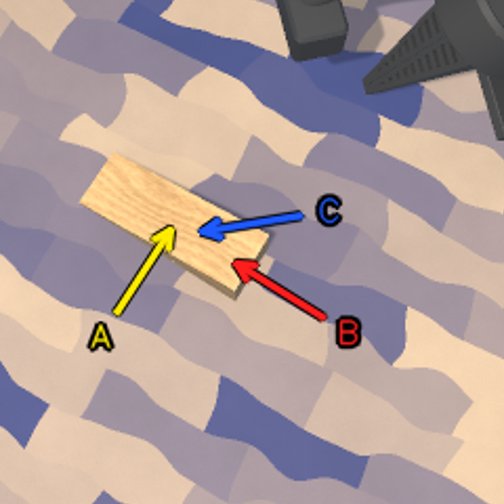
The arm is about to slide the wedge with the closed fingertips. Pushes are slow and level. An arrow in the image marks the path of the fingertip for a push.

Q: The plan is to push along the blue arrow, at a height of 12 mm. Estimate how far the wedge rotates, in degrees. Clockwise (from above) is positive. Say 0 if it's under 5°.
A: 12
